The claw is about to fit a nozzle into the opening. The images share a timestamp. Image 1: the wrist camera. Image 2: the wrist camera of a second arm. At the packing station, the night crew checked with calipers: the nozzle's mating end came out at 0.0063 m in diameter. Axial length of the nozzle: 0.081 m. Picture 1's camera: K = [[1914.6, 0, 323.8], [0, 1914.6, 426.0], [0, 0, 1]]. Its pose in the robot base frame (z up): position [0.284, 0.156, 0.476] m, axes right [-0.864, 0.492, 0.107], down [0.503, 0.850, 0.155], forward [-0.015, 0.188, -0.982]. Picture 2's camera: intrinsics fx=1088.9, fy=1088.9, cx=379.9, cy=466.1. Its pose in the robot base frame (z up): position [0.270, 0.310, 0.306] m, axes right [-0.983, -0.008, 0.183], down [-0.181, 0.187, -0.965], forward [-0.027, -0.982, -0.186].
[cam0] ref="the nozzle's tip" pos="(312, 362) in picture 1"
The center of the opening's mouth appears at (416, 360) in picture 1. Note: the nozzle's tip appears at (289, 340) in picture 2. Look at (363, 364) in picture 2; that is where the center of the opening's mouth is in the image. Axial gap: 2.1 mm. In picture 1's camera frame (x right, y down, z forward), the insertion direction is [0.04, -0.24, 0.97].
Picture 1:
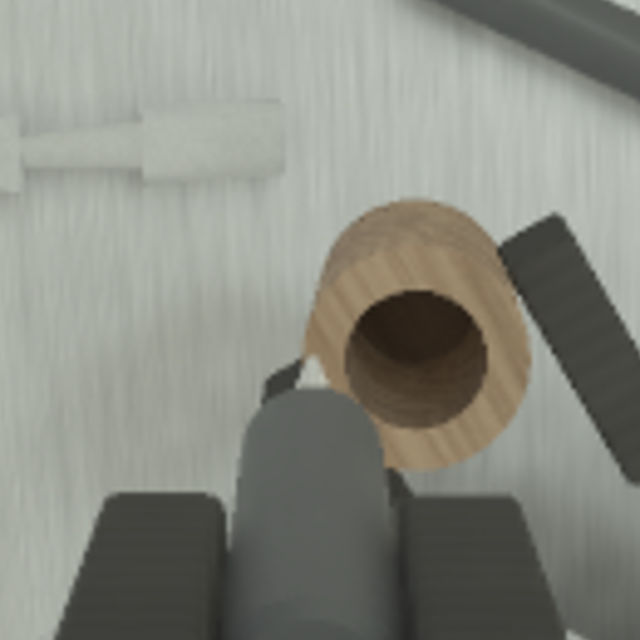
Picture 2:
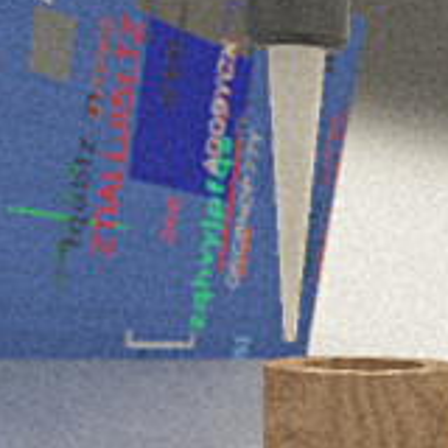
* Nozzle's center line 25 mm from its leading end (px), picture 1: (312, 430)
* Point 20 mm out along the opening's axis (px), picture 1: (417, 407)
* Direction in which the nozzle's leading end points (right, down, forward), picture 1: [0.00, -0.26, 0.97]
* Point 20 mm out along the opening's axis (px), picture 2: (365, 177)
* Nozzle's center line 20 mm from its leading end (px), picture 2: (294, 159)
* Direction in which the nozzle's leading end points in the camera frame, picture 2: [-0.04, 0.97, 0.23]
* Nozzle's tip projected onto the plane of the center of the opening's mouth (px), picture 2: (289, 358)
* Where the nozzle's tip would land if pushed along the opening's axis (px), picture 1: (313, 358)
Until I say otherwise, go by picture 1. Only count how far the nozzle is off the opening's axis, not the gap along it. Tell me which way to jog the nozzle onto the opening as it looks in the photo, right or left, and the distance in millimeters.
Right, 9.9 millimeters
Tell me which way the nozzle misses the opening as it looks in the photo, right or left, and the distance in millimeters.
Left, 9.9 millimeters
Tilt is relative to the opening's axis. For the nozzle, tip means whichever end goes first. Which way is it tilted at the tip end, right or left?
left
